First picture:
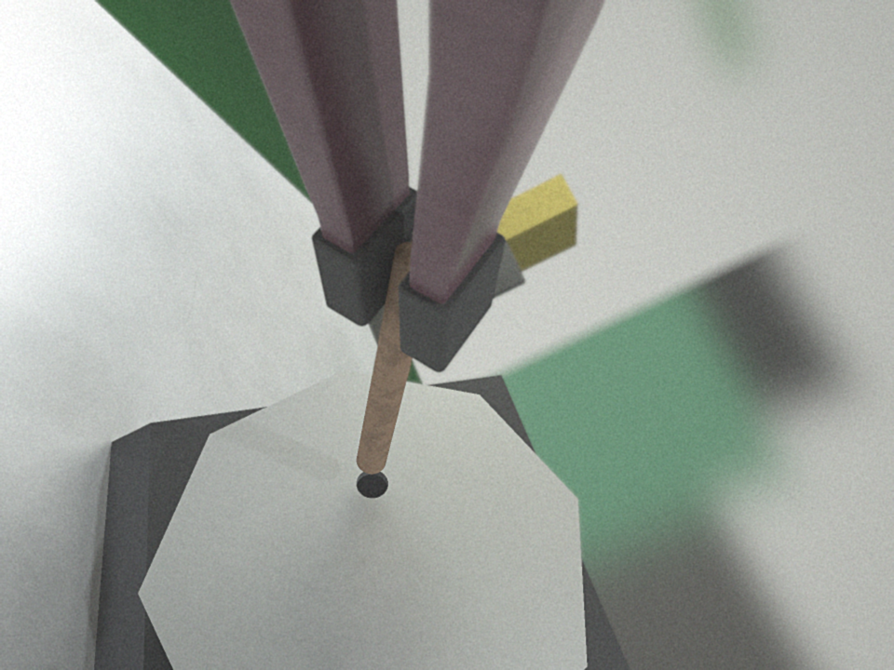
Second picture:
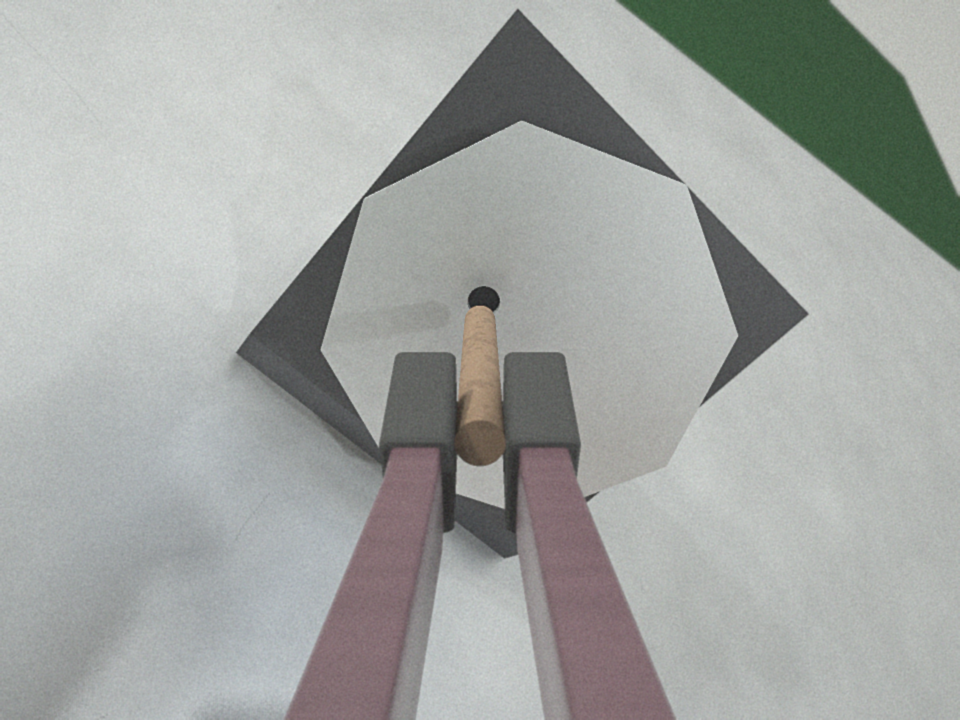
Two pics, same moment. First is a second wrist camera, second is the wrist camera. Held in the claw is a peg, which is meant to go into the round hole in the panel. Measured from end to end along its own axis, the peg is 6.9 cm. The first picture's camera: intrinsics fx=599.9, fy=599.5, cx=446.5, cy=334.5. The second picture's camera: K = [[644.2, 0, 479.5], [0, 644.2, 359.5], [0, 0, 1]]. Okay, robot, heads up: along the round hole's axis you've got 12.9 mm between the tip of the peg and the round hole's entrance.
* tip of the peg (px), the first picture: (371, 460)
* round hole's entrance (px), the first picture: (372, 483)
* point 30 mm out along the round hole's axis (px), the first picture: (380, 422)
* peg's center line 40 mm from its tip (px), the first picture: (393, 360)
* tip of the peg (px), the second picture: (480, 320)
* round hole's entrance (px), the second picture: (483, 302)
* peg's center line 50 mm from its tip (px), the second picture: (480, 395)
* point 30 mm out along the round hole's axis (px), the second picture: (481, 340)
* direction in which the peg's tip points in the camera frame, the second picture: [0.00, -0.33, 0.94]
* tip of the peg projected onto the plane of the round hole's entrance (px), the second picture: (481, 305)
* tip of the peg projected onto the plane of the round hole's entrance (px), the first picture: (368, 484)

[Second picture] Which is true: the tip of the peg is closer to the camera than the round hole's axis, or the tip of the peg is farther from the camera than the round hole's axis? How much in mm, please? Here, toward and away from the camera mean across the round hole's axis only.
farther, 1.1 mm

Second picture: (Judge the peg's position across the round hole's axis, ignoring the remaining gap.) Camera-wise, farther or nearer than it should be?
Farther

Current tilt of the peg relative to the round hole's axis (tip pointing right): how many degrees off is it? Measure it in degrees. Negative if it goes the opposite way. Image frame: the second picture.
-1

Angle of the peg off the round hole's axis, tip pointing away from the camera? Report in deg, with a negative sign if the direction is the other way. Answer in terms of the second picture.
3

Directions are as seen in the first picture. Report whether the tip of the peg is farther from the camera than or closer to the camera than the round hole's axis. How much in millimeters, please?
closer, 0.5 mm

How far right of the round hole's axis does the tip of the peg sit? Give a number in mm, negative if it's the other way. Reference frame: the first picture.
-1.1

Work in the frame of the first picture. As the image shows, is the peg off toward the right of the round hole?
No
